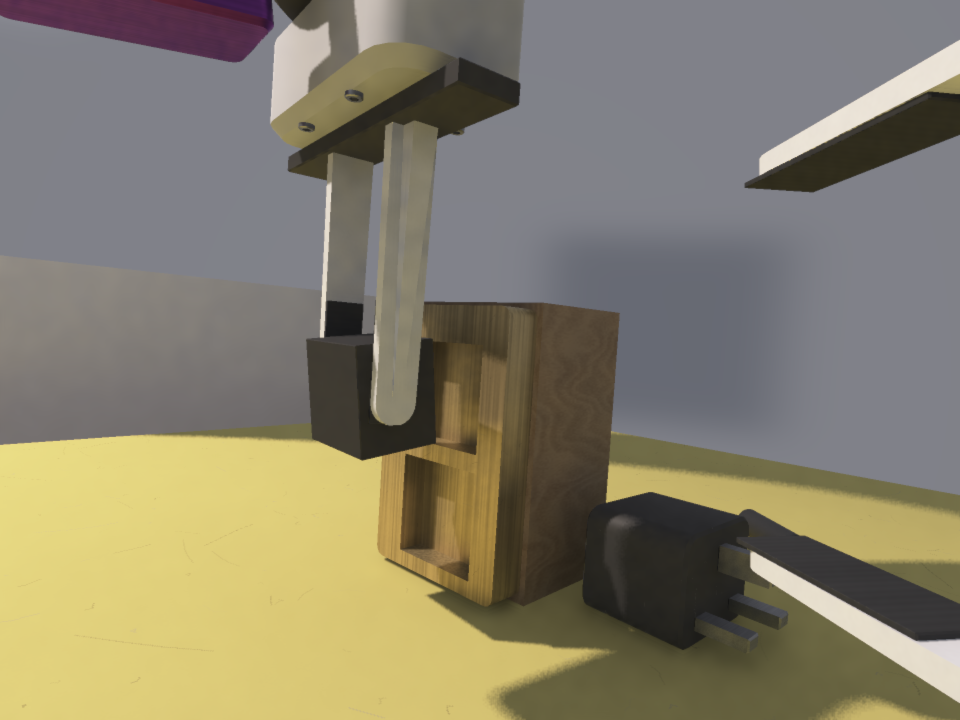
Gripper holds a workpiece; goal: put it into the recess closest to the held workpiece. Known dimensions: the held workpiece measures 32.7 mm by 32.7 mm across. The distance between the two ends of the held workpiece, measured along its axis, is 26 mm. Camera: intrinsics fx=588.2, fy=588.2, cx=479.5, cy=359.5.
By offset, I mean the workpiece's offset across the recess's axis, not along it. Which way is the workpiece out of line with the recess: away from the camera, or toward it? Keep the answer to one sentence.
It is out of line away from the camera.
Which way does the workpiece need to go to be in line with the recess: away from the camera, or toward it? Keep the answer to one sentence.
It needs to go toward the camera.
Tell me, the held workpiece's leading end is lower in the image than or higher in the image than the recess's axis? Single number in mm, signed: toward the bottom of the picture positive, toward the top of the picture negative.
-3.4
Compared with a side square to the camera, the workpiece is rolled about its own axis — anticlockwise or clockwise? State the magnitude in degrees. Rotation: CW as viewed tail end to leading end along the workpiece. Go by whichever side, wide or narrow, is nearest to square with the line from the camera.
Clockwise, 11 degrees
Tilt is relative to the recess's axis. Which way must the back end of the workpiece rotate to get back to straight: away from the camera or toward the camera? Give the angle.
Toward the camera, 7°
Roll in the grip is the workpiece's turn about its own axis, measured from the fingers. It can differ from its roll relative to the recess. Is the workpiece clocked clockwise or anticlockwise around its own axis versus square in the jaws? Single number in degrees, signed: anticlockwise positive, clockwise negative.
-1
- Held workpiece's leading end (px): x=405, y=385
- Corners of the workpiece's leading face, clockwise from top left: x=378, y=332, x=433, y=338, x=436, y=443, x=382, y=425
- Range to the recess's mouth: 20.3 cm
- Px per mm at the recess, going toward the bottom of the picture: 2.9
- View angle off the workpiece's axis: 58 degrees
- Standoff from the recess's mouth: 14.6 mm
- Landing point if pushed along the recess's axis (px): x=438, y=384
